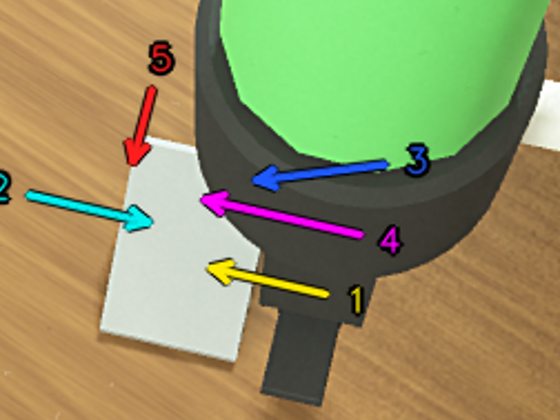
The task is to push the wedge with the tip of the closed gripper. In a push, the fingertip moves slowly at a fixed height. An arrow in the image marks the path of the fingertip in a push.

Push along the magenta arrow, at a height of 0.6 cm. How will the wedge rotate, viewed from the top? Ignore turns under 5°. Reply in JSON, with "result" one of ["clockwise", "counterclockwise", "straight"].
{"result": "counterclockwise"}
